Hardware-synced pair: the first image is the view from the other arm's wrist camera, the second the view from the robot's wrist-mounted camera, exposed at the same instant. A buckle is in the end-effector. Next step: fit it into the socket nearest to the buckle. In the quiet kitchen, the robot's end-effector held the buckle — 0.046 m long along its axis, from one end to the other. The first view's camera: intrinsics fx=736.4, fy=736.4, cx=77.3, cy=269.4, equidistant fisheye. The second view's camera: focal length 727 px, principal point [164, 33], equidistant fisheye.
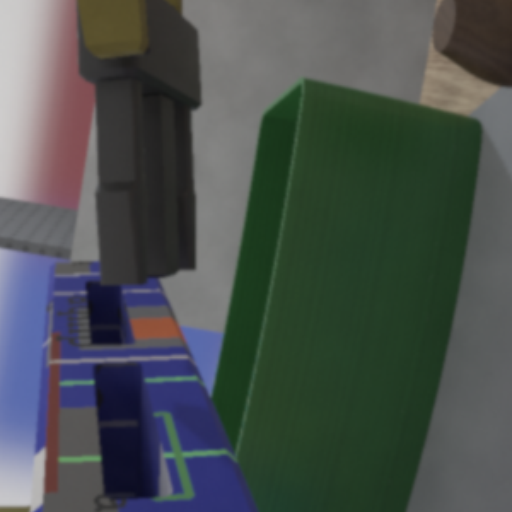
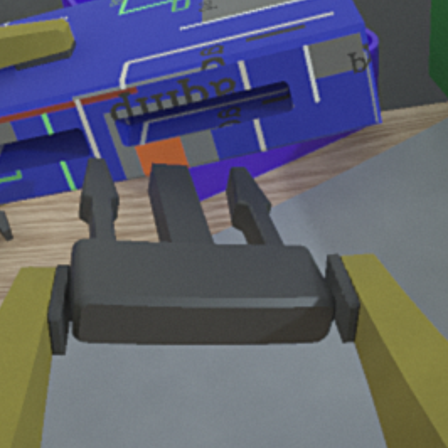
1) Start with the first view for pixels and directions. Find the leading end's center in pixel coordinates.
[154, 276]
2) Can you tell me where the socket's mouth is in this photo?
[107, 308]
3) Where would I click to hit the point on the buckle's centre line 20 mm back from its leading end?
[150, 155]
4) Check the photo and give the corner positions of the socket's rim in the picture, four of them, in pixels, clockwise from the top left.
[84, 281], [120, 279], [136, 344], [90, 346]
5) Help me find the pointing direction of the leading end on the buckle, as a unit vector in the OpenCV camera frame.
[0.03, 1.00, 0.06]
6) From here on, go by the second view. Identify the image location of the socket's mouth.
[203, 115]
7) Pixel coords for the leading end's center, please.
[166, 176]
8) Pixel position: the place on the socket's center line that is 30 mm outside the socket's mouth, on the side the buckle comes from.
[201, 197]
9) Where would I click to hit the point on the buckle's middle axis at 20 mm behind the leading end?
[182, 230]
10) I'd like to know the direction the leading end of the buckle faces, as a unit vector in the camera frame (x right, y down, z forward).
[-0.13, -0.31, 0.94]
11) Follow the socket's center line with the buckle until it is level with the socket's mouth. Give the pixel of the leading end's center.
[169, 155]
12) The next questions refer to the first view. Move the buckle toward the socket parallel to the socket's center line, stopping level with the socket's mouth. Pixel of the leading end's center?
[154, 324]
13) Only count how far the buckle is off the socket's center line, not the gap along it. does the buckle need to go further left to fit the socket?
yes
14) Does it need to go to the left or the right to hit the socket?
left
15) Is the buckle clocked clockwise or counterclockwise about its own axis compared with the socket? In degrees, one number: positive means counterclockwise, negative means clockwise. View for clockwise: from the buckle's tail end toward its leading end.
-24.2
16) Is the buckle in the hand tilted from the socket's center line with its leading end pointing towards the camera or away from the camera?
Towards
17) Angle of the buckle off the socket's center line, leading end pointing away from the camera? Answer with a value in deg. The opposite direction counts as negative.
-11.6
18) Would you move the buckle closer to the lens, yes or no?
No
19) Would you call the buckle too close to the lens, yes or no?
Yes
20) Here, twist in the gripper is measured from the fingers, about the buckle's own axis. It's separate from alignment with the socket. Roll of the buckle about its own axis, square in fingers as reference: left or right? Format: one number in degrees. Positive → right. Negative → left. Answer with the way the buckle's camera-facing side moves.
-9.2
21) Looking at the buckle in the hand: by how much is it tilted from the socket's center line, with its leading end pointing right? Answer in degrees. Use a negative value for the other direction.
0.9
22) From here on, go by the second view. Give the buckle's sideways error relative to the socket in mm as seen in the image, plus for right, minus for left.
-7 mm
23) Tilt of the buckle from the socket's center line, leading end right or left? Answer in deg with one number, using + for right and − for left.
-11.0
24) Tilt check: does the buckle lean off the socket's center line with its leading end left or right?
Left
